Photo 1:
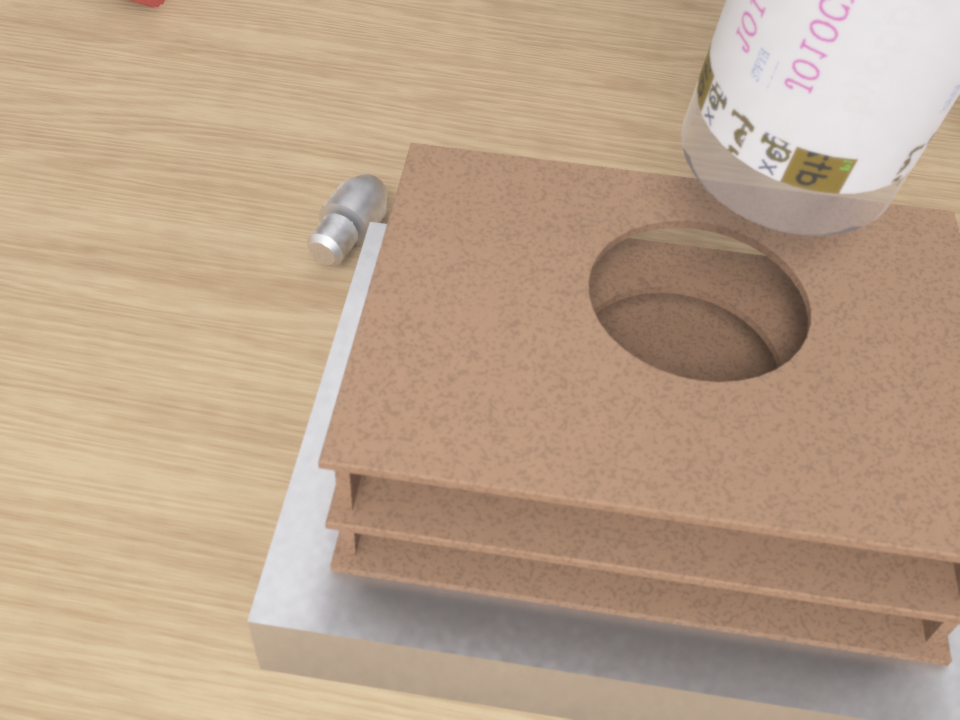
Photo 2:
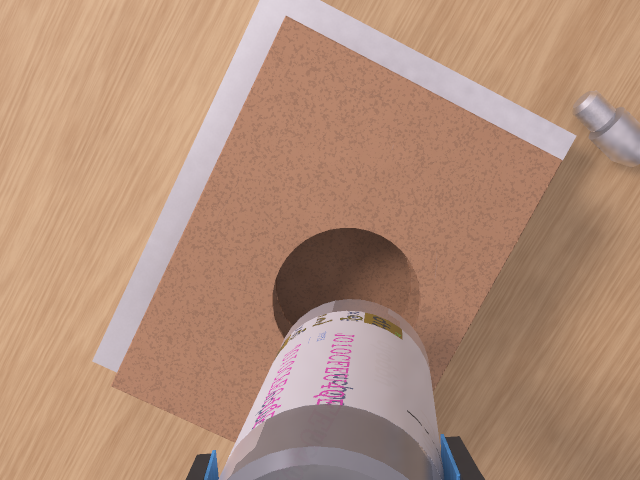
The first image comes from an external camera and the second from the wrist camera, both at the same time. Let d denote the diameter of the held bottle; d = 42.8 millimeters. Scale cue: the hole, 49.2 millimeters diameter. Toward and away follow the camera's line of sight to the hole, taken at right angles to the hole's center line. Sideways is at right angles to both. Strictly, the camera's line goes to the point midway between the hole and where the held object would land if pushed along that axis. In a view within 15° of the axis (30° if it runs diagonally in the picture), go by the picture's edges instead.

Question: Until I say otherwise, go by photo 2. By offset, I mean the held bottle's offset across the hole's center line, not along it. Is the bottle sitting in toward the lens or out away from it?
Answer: out
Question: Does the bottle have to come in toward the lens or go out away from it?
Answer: in
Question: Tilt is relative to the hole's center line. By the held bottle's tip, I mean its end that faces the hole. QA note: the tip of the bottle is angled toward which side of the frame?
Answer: Right
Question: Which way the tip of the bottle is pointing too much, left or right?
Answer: It points too much to the right.
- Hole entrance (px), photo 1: [699, 295]
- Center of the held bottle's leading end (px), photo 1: [785, 160]
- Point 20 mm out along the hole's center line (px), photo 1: [720, 228]
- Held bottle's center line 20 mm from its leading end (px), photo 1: [823, 80]
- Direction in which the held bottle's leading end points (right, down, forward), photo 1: [-0.09, 0.56, 0.83]
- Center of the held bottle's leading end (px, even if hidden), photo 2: [353, 369]
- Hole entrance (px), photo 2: [346, 301]
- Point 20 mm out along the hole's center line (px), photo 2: [349, 318]
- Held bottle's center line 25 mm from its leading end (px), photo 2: [347, 407]
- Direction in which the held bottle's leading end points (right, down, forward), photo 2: [0.10, -0.20, 0.97]
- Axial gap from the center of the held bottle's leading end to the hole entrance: 35 mm
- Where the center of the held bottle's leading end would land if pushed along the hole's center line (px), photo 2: [347, 331]
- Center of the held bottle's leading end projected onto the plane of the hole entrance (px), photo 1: [740, 285]
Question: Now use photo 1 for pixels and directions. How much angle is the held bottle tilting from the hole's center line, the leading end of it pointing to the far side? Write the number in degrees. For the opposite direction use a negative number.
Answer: 4
